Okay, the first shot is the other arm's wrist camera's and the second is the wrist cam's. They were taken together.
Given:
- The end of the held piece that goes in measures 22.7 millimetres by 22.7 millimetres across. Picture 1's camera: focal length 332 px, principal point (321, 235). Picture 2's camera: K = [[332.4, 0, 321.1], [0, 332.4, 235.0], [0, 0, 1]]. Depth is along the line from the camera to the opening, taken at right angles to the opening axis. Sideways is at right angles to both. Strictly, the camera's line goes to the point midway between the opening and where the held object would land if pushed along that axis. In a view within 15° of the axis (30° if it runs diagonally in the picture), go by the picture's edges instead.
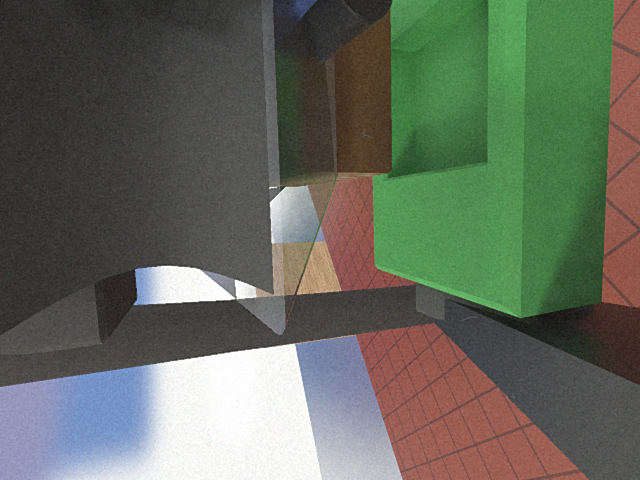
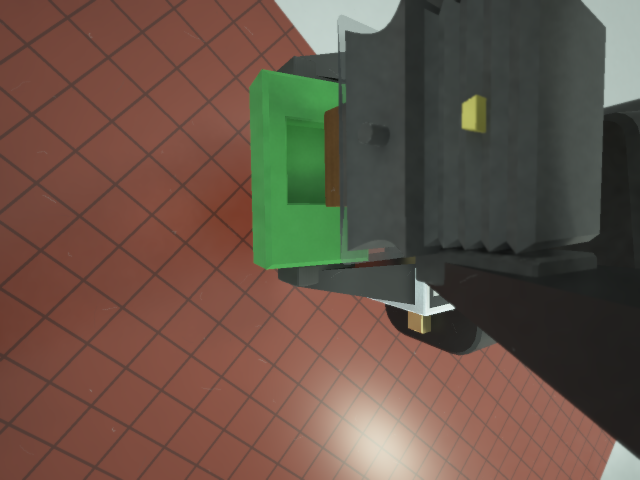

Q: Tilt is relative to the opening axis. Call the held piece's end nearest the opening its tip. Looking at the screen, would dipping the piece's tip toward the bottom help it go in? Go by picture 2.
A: Yes
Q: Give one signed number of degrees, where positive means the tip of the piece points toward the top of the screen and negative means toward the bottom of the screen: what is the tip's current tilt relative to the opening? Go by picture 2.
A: 3
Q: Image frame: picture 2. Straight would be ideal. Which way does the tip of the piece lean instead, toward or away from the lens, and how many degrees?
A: Toward the lens, 10°
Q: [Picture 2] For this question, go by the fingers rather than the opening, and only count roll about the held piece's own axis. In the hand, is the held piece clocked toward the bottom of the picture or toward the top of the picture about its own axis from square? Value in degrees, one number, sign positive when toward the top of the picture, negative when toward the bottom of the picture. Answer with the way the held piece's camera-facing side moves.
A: 0
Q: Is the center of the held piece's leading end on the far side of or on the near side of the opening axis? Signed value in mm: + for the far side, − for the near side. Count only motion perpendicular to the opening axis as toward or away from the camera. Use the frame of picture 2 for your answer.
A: 1.1
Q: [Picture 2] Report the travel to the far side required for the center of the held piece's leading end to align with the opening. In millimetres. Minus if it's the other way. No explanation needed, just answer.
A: -1.1
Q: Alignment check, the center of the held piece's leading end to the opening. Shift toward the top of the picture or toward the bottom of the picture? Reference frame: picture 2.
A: up
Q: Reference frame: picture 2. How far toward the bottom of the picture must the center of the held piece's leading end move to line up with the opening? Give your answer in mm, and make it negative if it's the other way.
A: -2.7
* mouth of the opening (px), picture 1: (423, 93)
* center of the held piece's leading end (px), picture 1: (337, 98)
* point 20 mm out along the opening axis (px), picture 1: (300, 82)
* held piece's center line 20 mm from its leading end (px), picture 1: (180, 72)
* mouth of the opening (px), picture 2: (325, 163)
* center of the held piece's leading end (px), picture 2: (357, 164)
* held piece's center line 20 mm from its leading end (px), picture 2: (420, 151)
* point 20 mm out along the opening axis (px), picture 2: (361, 151)
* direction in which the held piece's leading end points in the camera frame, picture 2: [-0.59, -0.04, 0.80]
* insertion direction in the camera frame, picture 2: [-0.43, -0.05, 0.90]
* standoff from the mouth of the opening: 15.3 mm
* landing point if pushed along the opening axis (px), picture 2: (330, 171)
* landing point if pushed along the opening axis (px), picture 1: (431, 105)
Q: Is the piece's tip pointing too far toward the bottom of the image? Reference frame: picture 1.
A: Yes
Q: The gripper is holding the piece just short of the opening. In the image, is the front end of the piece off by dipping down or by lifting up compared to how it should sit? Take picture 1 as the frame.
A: down
